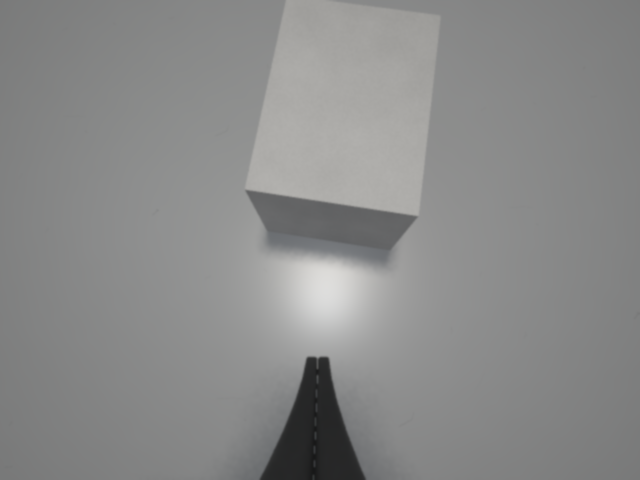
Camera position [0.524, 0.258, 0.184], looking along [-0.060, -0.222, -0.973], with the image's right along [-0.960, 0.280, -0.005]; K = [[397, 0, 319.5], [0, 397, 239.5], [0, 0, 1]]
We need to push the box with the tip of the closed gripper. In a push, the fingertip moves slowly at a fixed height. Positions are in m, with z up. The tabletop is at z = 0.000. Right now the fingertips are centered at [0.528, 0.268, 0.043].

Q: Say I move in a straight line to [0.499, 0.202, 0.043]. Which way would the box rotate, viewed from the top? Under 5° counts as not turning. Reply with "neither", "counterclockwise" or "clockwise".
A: neither

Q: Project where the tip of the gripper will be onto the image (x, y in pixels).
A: [344, 168]

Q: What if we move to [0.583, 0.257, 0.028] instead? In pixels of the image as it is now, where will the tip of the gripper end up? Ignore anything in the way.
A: [168, 374]

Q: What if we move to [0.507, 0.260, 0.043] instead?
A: [371, 324]

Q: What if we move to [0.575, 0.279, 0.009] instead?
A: [216, 419]

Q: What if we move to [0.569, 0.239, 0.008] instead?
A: [209, 320]
